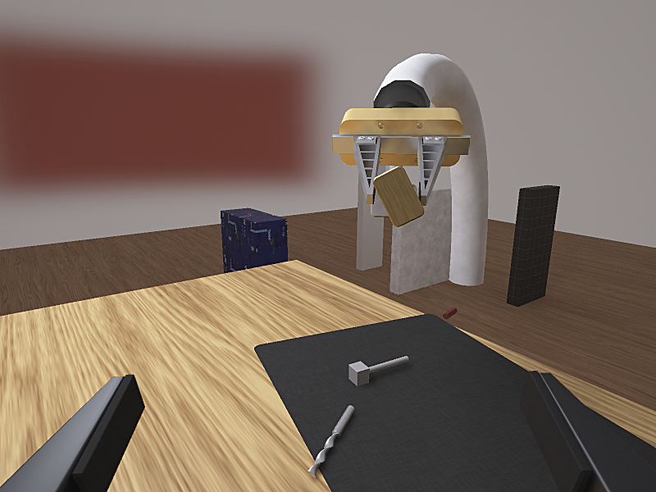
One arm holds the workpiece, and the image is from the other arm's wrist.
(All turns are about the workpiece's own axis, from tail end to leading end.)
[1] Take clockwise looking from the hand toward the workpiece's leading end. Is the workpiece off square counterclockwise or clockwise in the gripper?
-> clockwise
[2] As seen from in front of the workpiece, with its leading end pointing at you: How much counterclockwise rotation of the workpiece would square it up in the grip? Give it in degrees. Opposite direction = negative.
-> -29
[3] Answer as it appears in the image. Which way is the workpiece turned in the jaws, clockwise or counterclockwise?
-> counterclockwise
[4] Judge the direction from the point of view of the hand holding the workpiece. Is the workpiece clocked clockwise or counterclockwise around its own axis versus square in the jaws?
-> clockwise
